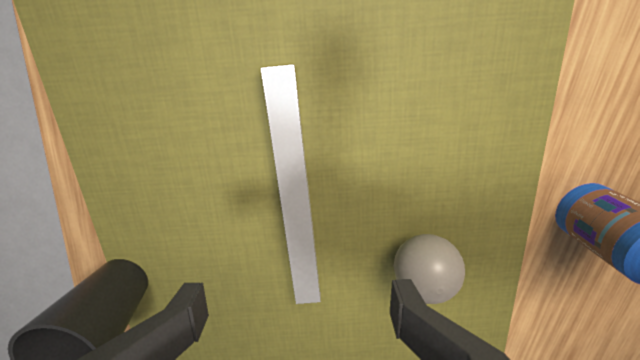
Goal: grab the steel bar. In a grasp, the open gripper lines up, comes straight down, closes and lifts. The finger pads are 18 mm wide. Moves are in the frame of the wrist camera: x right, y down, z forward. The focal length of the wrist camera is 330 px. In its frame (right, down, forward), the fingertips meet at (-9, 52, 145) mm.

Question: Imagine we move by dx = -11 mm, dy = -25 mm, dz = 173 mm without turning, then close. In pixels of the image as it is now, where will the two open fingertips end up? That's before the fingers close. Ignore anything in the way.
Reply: (256, 208) and (340, 207)

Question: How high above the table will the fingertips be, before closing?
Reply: 7 mm

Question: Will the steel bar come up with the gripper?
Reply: Yes

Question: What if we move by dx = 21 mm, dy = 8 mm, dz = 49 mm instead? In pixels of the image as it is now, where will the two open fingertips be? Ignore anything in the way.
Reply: (270, 283) and (408, 281)

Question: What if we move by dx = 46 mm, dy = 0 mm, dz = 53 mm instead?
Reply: (314, 267) and (448, 265)

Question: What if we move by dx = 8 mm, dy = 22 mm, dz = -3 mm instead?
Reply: (222, 354) and (411, 351)

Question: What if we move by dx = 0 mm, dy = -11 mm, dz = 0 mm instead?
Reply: (206, 274) and (390, 272)

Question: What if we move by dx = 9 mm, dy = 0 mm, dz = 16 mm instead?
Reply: (236, 287) and (402, 285)

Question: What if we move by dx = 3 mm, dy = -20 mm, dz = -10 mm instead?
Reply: (204, 257) and (402, 255)

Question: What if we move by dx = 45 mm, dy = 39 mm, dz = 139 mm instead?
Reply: (314, 286) and (408, 285)

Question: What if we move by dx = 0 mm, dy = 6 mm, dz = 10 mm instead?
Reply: (213, 304) and (386, 301)
